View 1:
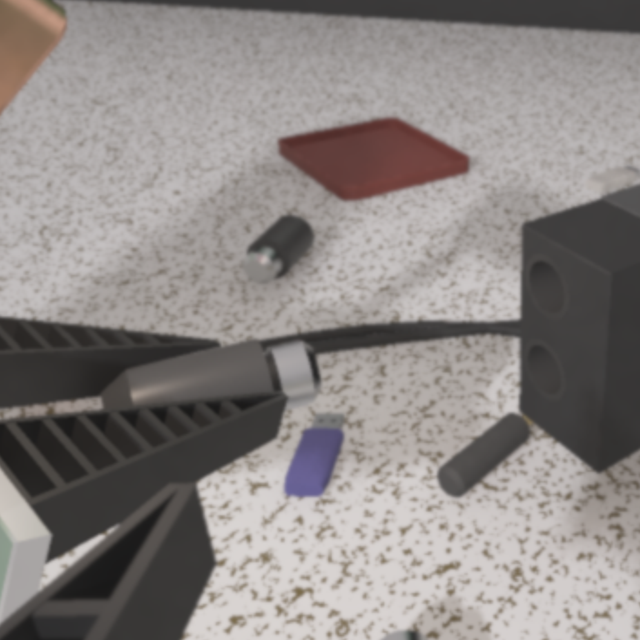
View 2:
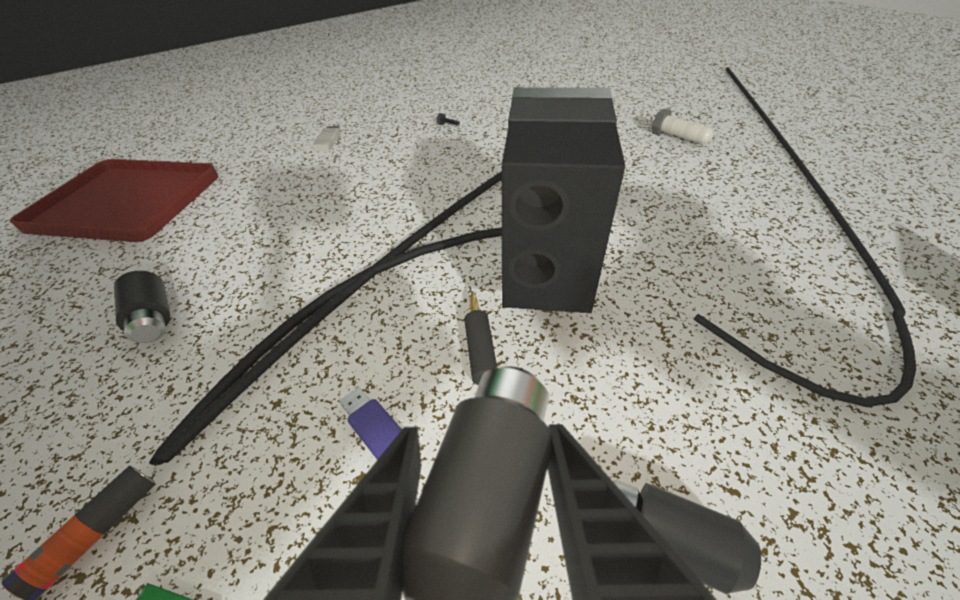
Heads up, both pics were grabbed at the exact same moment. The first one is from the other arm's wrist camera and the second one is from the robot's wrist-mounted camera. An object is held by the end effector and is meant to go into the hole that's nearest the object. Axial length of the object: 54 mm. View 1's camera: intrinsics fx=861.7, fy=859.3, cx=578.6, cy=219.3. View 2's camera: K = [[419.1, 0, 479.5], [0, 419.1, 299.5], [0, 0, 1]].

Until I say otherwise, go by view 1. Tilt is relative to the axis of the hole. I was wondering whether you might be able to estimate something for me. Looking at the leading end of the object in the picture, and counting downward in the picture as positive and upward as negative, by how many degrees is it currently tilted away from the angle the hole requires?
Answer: +6°

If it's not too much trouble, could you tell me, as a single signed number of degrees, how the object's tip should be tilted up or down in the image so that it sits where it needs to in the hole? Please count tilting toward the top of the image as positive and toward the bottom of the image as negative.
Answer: +6°

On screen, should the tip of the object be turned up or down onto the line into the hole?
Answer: up

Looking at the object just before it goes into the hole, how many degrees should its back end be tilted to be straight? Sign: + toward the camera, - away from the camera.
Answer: +9°

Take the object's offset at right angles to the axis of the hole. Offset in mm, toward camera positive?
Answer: -2.8 mm

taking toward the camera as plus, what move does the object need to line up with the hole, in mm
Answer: +2.8 mm

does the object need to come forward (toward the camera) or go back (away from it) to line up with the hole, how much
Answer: forward, 2.8 mm

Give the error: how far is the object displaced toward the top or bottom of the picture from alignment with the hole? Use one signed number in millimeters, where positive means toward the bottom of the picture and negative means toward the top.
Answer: -2.2 mm

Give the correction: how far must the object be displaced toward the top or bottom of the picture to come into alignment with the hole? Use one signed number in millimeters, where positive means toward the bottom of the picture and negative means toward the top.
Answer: +2.2 mm

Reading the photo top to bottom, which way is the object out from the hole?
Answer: Toward the top
